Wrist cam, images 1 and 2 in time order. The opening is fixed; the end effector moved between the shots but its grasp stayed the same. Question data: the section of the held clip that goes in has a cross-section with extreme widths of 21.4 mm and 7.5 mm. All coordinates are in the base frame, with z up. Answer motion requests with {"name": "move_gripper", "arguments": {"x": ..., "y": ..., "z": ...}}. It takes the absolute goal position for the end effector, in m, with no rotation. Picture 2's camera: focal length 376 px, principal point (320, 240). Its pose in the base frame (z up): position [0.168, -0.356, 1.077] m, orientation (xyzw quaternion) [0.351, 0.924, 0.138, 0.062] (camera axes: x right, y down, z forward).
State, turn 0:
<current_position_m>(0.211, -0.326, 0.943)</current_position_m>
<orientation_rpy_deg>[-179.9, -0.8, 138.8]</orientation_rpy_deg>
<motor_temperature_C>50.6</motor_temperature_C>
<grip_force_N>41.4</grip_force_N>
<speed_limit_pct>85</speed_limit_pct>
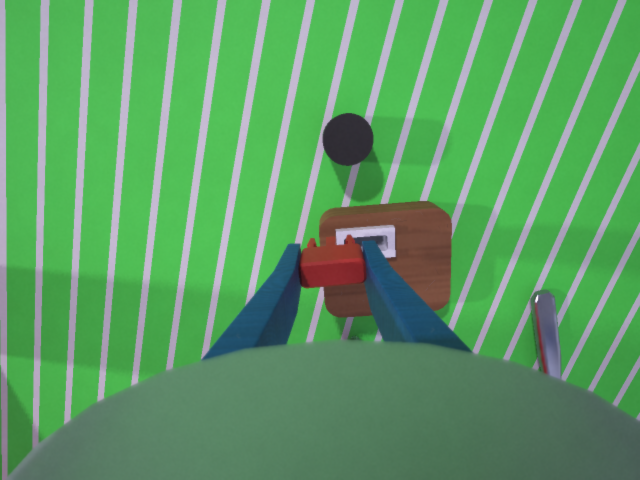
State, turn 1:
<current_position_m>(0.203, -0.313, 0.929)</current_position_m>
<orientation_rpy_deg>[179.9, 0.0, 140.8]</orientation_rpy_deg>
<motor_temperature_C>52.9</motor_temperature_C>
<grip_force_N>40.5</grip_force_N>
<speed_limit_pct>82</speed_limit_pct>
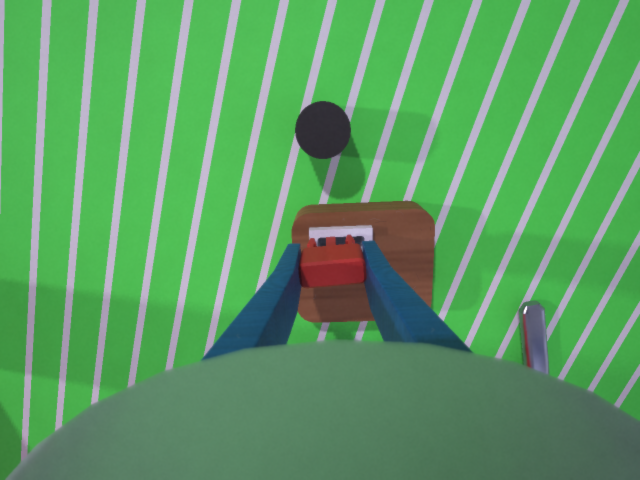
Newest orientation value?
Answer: [179.9, 0.0, 140.8]
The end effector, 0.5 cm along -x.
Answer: {"name": "move_gripper", "arguments": {"x": 0.198, "y": -0.313, "z": 0.929}}
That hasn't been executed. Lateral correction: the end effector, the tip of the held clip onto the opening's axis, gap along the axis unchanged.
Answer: {"name": "move_gripper", "arguments": {"x": 0.201, "y": -0.309, "z": 0.929}}
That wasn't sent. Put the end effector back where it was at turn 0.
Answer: {"name": "move_gripper", "arguments": {"x": 0.211, "y": -0.326, "z": 0.943}}
